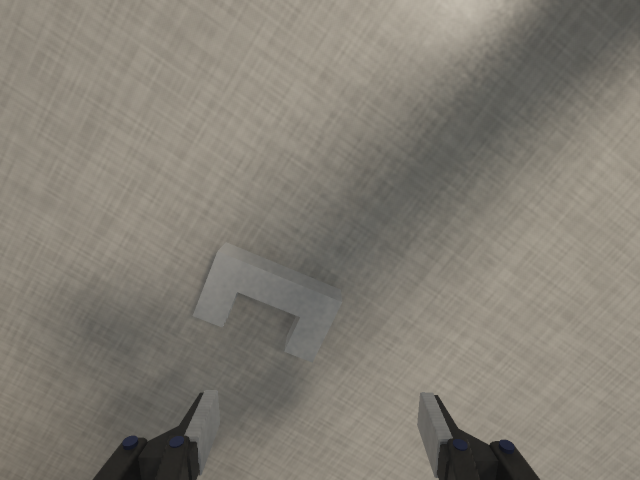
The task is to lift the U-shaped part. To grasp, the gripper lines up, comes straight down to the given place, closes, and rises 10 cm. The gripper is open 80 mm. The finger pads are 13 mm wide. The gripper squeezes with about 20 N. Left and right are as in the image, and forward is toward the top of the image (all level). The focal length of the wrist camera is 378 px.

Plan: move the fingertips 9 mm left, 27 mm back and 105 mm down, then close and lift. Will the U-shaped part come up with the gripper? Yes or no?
Yes
